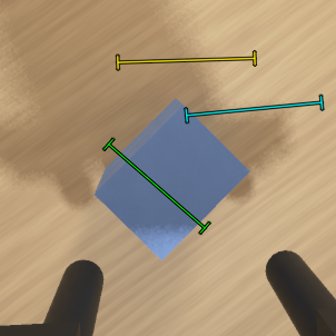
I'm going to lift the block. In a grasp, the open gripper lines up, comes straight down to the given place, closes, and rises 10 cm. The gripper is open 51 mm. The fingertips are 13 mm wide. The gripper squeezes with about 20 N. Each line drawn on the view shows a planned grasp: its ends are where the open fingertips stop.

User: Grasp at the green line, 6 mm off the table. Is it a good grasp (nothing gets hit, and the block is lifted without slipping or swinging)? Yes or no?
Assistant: Yes
